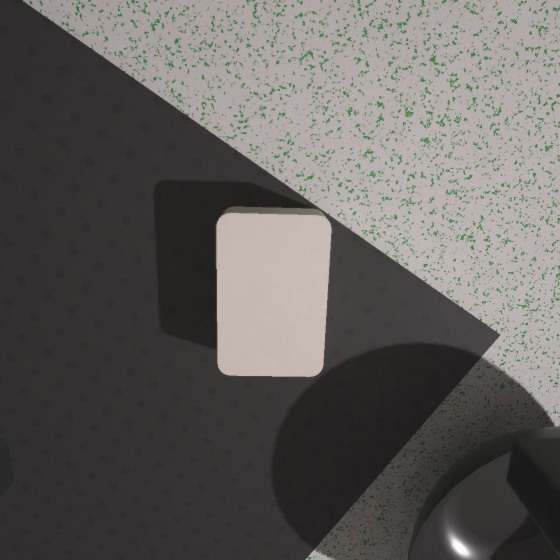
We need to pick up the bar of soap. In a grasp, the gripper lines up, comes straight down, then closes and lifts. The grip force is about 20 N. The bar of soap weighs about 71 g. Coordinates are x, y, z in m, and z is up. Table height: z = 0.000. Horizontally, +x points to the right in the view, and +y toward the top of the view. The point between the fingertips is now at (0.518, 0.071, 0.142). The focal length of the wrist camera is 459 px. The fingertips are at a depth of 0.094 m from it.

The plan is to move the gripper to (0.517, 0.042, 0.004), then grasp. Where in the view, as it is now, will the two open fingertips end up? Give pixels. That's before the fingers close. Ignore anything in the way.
(167, 332) and (364, 334)

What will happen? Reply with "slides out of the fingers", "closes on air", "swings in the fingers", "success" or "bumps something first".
success

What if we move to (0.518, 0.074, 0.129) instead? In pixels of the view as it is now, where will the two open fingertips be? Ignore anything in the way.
(41, 411) and (481, 413)

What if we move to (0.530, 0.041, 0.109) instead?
(132, 474) and (478, 474)

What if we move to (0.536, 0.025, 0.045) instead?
(193, 403) and (424, 404)
